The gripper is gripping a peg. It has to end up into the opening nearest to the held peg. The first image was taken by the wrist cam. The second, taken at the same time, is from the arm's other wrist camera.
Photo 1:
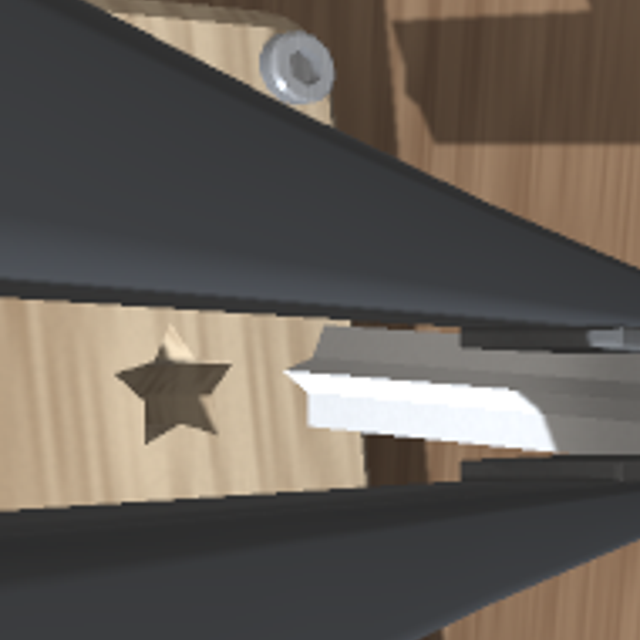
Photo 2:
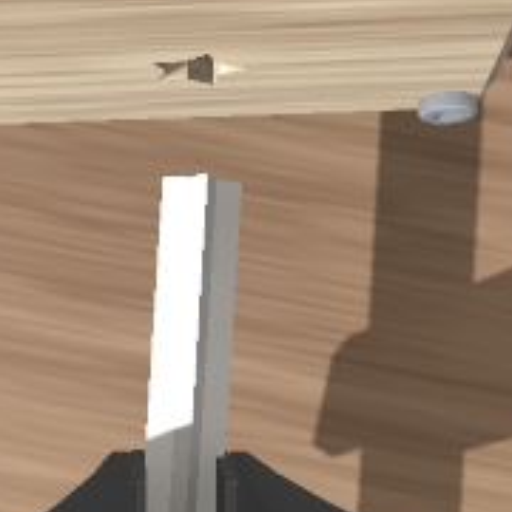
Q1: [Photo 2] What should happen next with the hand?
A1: Swing the peg's back end 4 degrees right, pivoting on its tip. Twist it 5 degrees clockwise, as seen from its back end. Shift the peg 0.5 mm left and 7.4 mm towards the camera. Then push it straight in.
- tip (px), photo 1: (330, 377)
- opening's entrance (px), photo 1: (177, 388)
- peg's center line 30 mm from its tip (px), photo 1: (574, 398)
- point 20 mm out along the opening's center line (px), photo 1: (325, 386)
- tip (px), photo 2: (200, 182)
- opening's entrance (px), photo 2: (194, 70)
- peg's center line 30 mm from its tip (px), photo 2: (184, 440)
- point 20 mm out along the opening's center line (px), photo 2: (196, 248)
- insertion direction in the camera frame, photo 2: [-0.01, -1.00, 0.05]
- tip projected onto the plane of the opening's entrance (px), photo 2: (199, 90)
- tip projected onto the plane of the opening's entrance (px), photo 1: (253, 379)
